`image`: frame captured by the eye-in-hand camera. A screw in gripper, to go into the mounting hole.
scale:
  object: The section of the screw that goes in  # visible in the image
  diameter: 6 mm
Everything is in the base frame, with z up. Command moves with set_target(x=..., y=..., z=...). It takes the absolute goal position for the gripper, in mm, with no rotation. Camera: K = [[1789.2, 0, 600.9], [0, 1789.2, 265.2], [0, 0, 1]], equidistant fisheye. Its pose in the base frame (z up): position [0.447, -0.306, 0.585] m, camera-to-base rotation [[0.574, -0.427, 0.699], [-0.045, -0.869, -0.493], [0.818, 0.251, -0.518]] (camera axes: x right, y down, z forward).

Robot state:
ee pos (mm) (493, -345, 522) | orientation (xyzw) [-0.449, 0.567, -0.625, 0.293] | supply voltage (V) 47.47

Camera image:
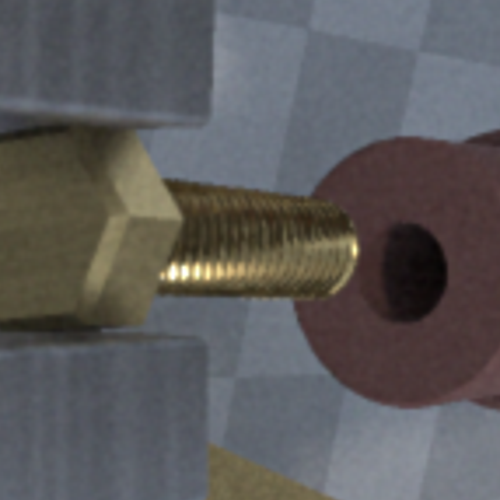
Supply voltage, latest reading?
47.47 V
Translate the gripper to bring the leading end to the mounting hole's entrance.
set_target(x=500, y=-350, z=522)
